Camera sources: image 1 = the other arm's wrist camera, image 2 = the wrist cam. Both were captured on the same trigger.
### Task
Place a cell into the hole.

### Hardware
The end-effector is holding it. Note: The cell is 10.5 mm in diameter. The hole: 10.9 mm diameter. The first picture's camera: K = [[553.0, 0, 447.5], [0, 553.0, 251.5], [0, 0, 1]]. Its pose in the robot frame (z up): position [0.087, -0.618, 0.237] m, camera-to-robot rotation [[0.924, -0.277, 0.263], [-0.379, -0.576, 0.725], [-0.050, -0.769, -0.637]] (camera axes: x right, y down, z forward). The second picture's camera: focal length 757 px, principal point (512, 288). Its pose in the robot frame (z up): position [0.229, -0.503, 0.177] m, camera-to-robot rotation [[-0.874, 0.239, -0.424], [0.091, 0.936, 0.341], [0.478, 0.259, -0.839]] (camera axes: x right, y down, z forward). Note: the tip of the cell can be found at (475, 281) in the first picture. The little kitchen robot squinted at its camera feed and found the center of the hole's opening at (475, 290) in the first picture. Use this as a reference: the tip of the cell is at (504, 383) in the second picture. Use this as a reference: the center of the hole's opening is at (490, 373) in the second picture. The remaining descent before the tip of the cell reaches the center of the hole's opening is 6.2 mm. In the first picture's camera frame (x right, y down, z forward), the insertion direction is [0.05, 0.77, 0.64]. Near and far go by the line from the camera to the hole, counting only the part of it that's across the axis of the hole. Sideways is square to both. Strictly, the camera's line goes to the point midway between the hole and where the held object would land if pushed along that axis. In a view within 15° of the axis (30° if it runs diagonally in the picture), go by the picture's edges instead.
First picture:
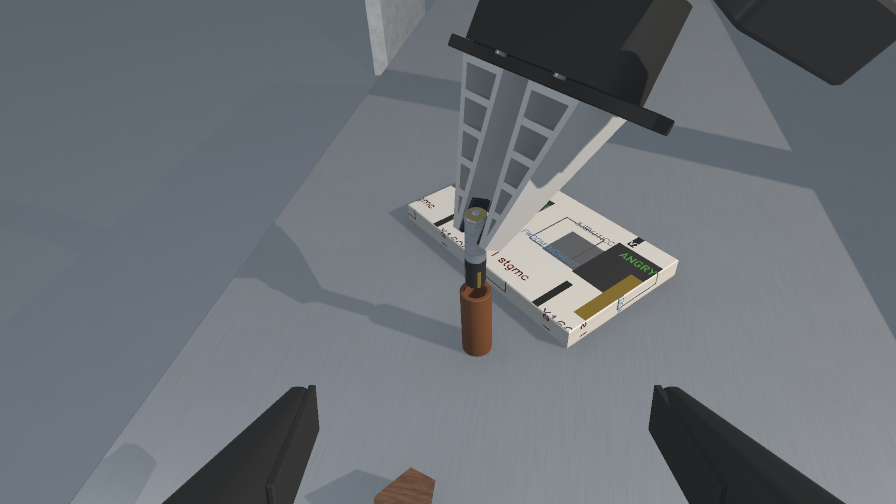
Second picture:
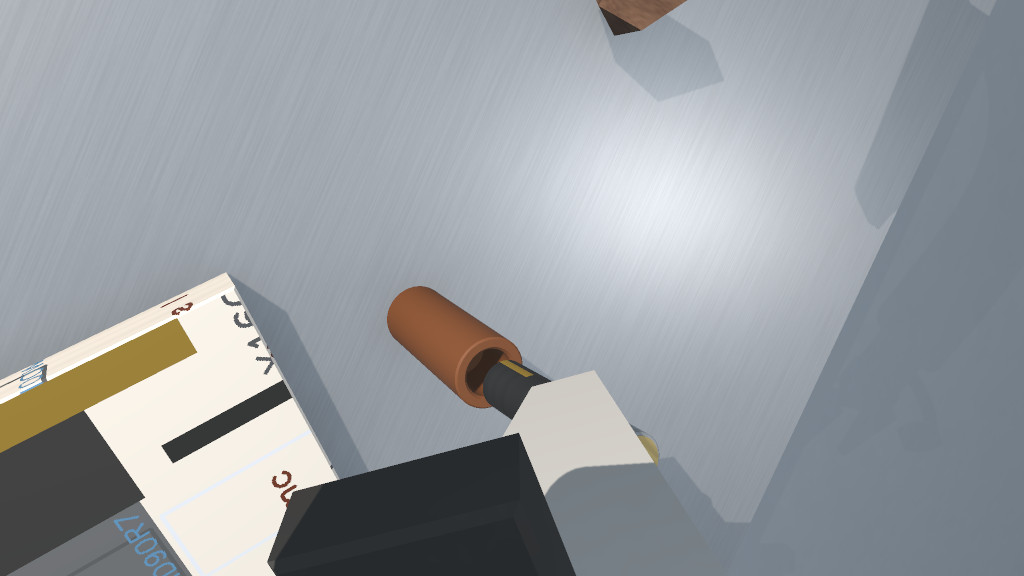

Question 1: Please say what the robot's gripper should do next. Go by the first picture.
Tilt the cell's tail end 4° farther from the camera, pivoting on its leading end. Then push it straight in.
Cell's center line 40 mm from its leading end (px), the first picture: (475, 220)
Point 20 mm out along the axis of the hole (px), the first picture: (474, 260)
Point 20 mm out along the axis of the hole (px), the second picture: (537, 410)
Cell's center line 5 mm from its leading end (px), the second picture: (516, 391)
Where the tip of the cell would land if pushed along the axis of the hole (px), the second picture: (490, 373)
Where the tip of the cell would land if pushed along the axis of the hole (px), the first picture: (475, 290)
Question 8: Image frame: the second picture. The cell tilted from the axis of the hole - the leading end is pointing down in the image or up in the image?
Down
